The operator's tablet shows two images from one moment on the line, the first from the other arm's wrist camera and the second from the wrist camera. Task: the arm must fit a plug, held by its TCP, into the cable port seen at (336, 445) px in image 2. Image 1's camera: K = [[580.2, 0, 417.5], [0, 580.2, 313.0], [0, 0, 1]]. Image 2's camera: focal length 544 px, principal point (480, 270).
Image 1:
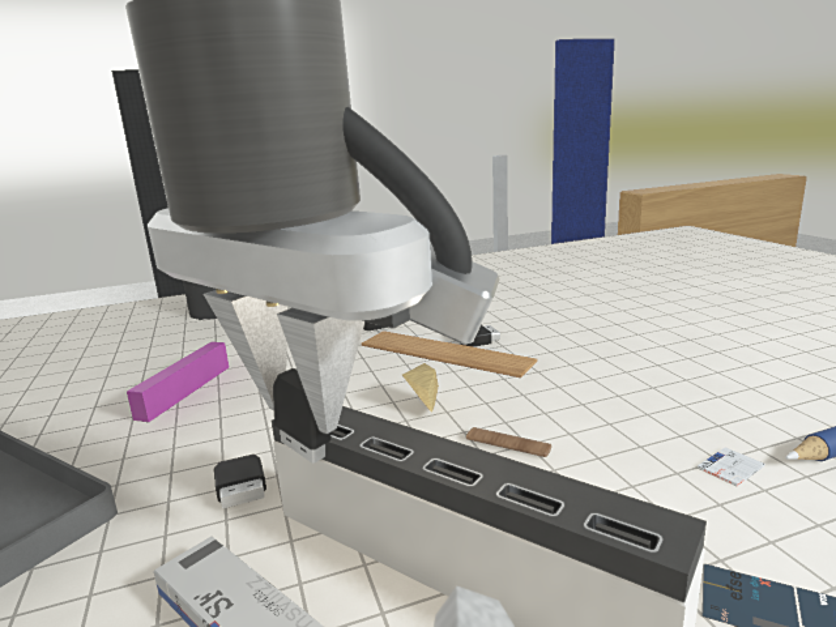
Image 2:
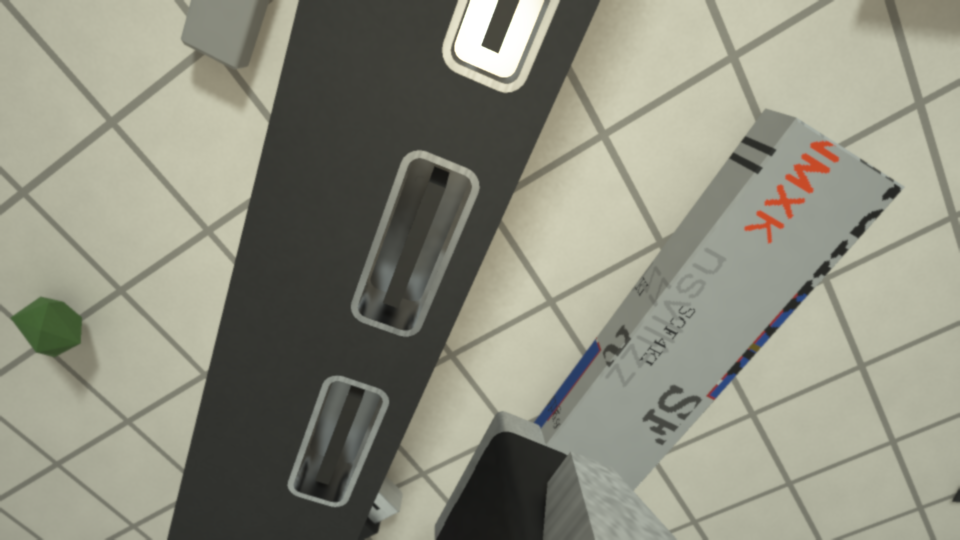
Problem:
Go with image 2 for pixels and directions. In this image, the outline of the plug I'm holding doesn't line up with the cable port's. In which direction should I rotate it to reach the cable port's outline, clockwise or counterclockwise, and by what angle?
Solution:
Counterclockwise, 4°.

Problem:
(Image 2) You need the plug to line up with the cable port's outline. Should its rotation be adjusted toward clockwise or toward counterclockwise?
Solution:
It should be adjusted toward counterclockwise.

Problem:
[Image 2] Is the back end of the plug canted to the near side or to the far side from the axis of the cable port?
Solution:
near side

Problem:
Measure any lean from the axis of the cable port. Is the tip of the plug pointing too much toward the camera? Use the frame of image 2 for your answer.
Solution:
No

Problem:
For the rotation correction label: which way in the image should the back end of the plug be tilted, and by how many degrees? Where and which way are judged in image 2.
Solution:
Left, 3°

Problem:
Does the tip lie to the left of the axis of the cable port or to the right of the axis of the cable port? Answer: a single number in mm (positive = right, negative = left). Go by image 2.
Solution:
+24.8

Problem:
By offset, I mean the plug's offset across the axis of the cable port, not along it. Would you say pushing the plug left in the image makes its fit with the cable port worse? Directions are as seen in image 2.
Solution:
No

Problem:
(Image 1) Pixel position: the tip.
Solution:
(302, 448)

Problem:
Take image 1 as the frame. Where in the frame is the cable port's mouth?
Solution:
(329, 428)

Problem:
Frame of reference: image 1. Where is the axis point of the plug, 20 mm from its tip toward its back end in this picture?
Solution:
(302, 413)

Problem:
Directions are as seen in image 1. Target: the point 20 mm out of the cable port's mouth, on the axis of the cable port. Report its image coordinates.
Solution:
(325, 393)

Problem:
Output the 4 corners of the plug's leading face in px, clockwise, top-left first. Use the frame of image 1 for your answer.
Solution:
(279, 441), (292, 433), (326, 456), (313, 464)

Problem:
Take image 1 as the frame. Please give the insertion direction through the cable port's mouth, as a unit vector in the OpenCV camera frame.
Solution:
[0.05, 0.95, 0.32]

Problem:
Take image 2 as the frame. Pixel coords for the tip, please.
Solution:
(486, 478)

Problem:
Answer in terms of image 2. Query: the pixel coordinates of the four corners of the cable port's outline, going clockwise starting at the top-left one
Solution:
(331, 378), (385, 396), (340, 504), (291, 490)

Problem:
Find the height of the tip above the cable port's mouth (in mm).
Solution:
3.1

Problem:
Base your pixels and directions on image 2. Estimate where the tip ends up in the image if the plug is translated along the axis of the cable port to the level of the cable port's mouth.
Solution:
(486, 464)

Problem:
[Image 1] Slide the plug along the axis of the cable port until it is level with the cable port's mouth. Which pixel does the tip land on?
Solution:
(303, 454)

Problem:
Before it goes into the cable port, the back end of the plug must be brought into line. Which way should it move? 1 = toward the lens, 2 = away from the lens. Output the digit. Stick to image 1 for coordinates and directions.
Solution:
2

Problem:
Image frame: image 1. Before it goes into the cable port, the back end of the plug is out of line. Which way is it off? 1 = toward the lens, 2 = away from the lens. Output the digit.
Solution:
1
